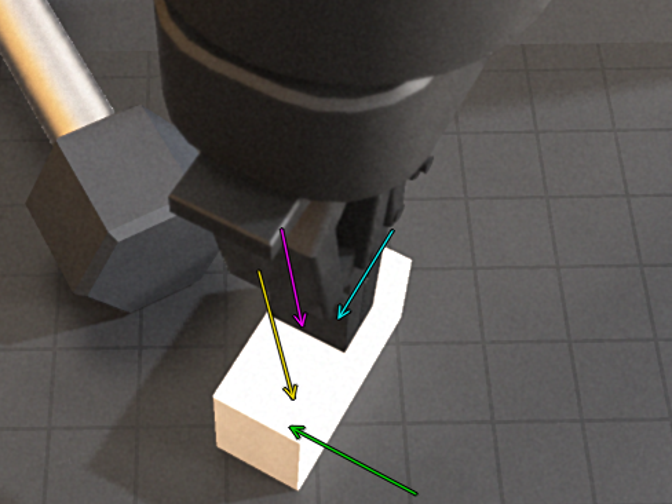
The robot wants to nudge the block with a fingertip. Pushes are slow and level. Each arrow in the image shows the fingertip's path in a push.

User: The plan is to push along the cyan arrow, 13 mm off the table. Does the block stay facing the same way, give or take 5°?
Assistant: Yes
